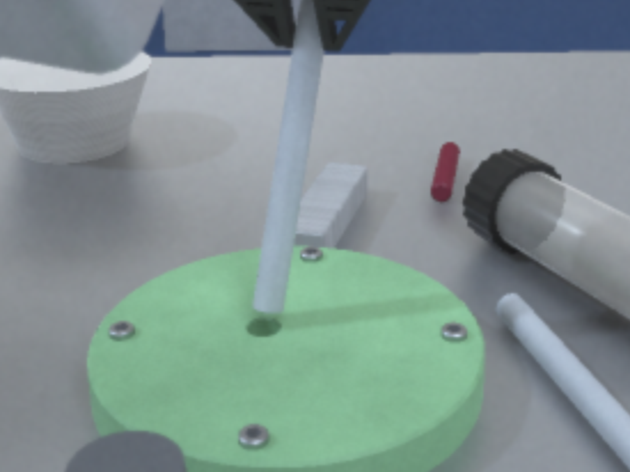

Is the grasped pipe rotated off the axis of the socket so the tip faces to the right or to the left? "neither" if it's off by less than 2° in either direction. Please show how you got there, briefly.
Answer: Tip at [268, 308]
50 mm back along its center line: [296, 123]
If it were straight, that would be at [262, 132]
The difference has a component of 35.9 px to the right
At about 3.88 px/mm, that's 35.9 / 3.88 = 9.3 mm
Its rear end leans asin(9.3 / 50) = 11° that way, so its tip points to the left
Final answer: left
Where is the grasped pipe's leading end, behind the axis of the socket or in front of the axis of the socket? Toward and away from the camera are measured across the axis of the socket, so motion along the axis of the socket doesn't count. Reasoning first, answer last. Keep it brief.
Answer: Tip at [268, 308], socket at [263, 327]
Gap along the axis ≈ 4.2 mm
Pushed straight in, it lands at [268, 322]
Its miss has a component of 4.7 px away from the viewer
Scale that way ≈ 1.98 px/mm
Offset = 4.7 / 1.98 = 2.4 mm
Final answer: behind
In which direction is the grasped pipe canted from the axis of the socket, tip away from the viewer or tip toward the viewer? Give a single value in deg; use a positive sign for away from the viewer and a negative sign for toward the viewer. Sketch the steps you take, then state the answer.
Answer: If it were straight, the grasped pipe would be seen about 60° from end-on
It's seen about 75° from end-on
Its rear end leans 75 - 60 = 15° away from the viewer, so its tip points toward the viewer
Final answer: -15
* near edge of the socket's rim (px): [263, 335]
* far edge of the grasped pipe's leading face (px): [267, 304]
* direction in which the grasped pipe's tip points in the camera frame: [-0.15, 0.99, 0.06]
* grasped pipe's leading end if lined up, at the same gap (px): [262, 313]
